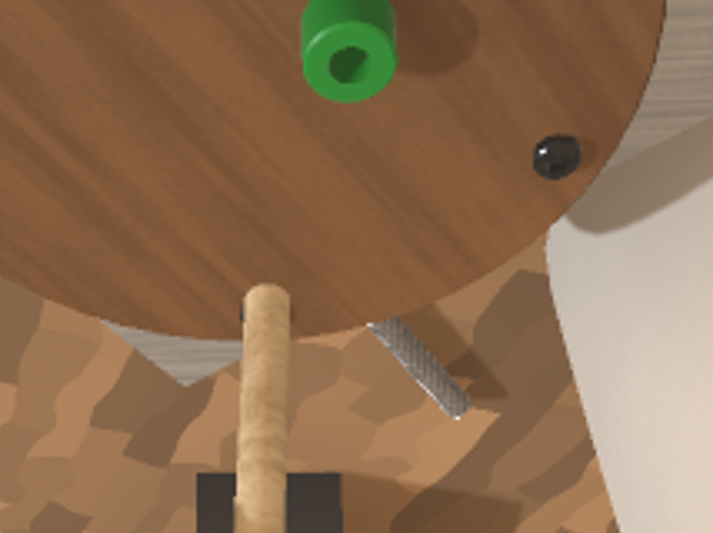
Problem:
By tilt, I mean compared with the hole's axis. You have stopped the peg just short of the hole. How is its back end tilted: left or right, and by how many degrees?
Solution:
Left, 2°

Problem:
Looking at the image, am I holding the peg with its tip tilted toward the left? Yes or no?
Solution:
No

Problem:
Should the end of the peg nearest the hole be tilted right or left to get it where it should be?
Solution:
left

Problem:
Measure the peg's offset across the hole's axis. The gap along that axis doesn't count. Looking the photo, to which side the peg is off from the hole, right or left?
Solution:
Left

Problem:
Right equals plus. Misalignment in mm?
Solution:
-9.8 mm
